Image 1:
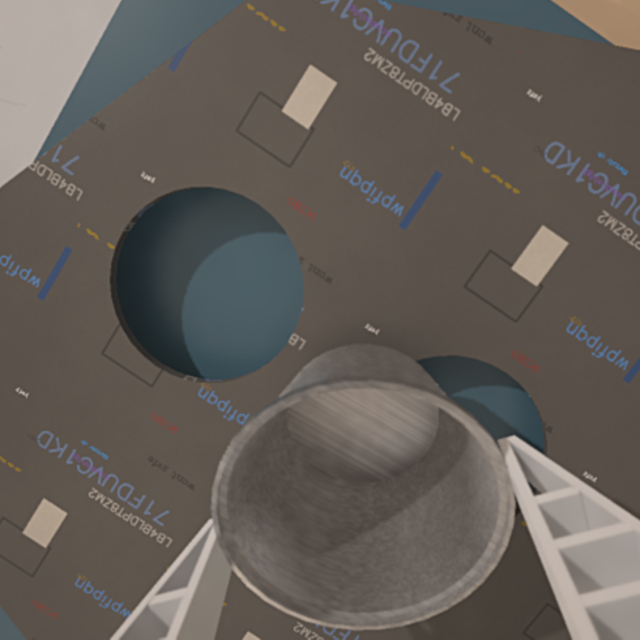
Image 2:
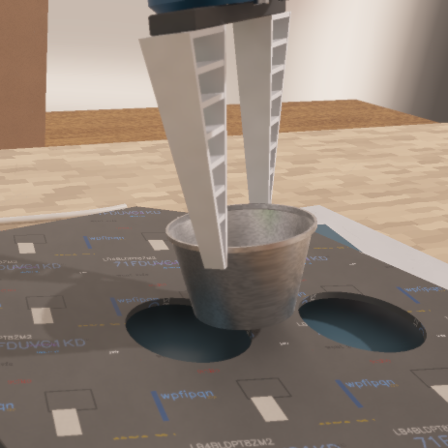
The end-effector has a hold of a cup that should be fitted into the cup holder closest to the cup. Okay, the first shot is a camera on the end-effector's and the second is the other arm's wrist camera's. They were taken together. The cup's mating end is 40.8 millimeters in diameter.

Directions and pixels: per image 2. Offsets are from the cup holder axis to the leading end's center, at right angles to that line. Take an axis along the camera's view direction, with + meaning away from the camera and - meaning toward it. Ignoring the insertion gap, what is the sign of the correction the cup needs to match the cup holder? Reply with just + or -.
-
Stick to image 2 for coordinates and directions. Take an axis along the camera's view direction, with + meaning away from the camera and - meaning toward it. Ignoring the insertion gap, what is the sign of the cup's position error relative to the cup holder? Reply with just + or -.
+
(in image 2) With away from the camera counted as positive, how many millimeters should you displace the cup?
-13 mm
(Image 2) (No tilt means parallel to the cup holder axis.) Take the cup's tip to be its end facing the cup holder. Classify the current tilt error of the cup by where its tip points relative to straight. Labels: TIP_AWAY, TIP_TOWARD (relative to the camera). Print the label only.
TIP_TOWARD
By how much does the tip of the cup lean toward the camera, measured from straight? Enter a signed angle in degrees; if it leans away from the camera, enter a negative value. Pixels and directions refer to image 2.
3°
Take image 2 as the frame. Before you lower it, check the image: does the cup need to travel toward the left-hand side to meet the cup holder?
Yes
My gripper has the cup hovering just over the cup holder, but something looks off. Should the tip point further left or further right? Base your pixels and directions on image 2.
Further left.
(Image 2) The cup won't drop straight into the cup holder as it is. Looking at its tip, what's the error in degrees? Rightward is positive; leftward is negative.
+11°
